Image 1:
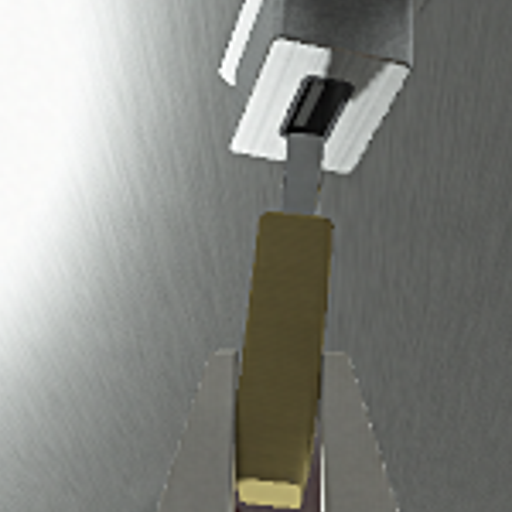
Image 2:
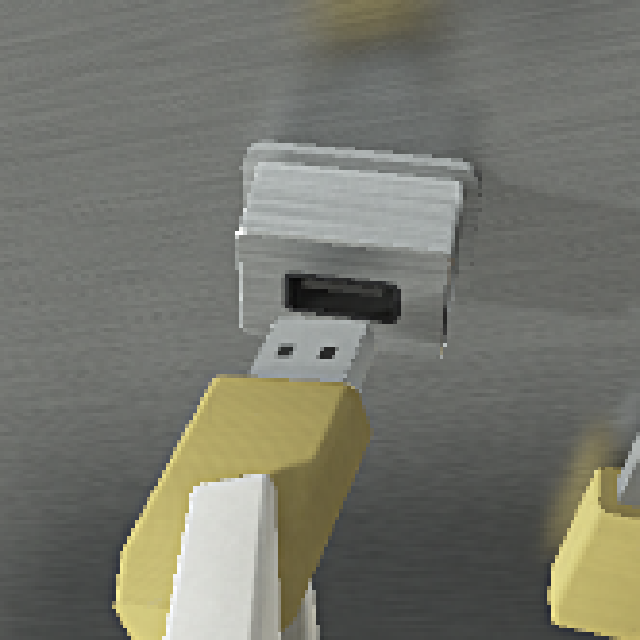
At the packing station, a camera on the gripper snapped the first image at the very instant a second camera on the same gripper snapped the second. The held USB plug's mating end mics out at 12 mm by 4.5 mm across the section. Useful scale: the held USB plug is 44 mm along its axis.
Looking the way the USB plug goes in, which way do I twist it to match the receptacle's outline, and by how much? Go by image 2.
Clockwise, 15°
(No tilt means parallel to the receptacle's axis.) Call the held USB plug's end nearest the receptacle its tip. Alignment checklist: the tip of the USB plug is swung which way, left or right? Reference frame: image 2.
right
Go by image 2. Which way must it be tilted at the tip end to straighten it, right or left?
left
